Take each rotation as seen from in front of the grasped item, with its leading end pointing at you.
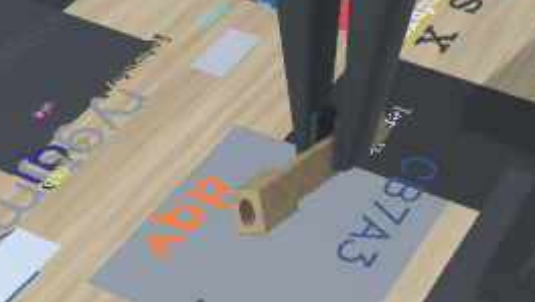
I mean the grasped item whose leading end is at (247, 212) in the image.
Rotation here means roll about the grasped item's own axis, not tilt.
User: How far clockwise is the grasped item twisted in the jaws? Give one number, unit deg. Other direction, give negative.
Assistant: -12

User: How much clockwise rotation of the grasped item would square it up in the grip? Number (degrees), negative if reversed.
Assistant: 12
